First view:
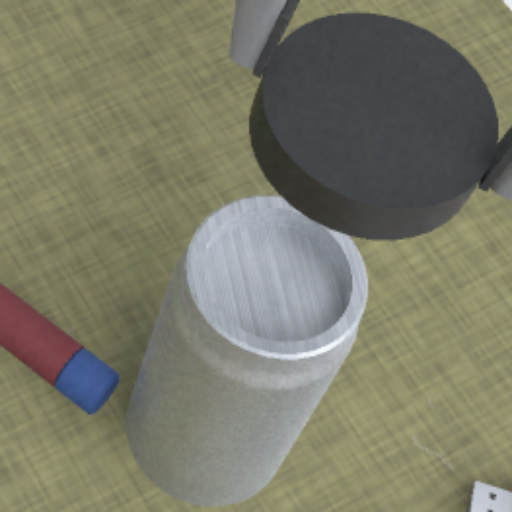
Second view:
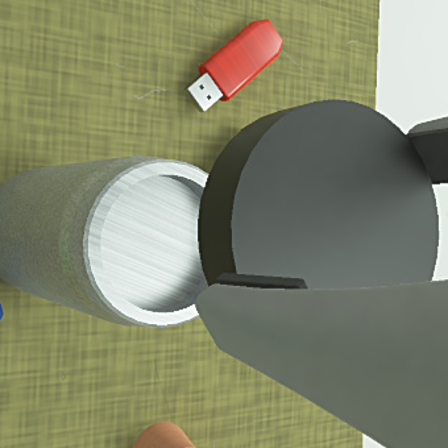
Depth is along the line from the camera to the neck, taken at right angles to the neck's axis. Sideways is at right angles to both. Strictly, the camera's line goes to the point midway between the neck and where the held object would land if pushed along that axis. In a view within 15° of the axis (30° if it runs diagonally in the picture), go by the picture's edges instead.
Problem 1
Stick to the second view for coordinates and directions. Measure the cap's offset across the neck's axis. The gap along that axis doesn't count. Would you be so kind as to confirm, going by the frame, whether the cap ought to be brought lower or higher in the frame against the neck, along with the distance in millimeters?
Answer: Lower, 5 mm
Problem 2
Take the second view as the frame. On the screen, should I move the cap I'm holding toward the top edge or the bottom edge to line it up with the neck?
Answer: bottom
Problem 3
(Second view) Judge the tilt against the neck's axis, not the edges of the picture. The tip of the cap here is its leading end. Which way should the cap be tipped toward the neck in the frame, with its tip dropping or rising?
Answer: rising
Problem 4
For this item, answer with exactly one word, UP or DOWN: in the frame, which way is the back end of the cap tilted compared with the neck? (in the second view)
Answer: UP
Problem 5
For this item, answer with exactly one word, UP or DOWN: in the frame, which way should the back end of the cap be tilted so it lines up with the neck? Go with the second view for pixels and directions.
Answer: DOWN
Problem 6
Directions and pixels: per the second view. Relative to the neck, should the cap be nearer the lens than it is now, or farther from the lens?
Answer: Nearer
